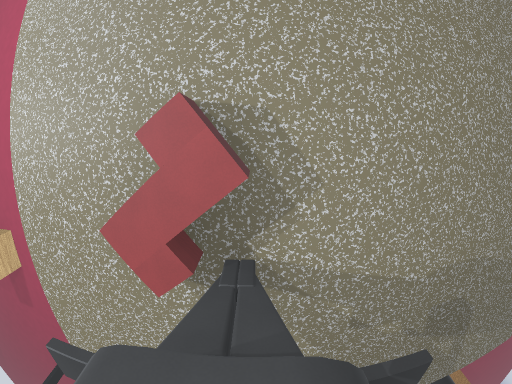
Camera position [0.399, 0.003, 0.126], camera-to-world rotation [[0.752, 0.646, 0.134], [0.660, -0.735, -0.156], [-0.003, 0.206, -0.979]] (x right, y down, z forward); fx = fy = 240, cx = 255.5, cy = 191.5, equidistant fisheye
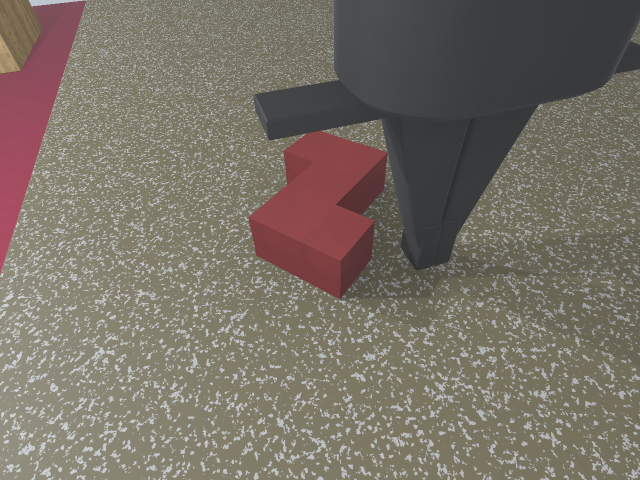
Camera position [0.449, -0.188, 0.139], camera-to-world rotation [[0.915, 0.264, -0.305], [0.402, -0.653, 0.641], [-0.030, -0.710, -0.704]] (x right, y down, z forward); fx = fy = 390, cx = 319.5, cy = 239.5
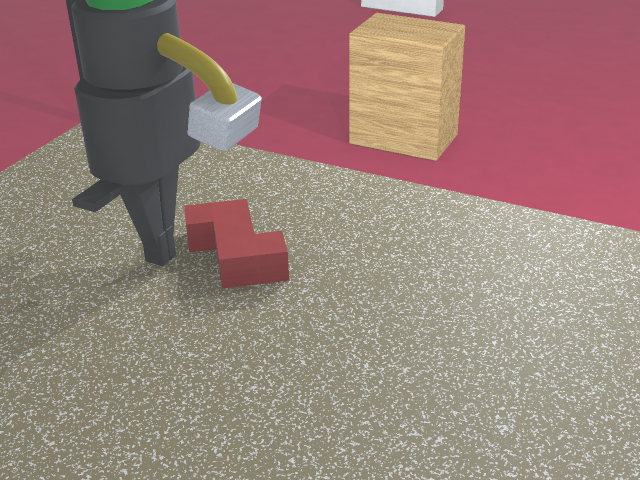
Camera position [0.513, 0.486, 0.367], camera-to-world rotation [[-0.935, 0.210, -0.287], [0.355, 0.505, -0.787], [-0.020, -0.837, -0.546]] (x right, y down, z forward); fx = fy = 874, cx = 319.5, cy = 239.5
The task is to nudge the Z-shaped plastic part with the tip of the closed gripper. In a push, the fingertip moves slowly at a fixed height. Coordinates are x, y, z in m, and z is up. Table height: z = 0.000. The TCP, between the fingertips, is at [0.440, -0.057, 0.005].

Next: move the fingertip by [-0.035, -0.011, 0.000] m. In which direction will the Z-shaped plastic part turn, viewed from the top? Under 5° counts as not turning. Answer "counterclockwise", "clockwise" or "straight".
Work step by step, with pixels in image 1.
The push goes from [240, 271] to [181, 247].
In image 1, it goes mostly left.
The center of mass is at [171, 201]. Projected to the push's height, it's at [175, 198].
The push's line passes below the center of mass.
Pushing left, below the center of mass, turns it clockwise.
Answer: clockwise

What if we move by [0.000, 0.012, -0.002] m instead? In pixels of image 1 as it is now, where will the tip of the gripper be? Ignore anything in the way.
[253, 257]
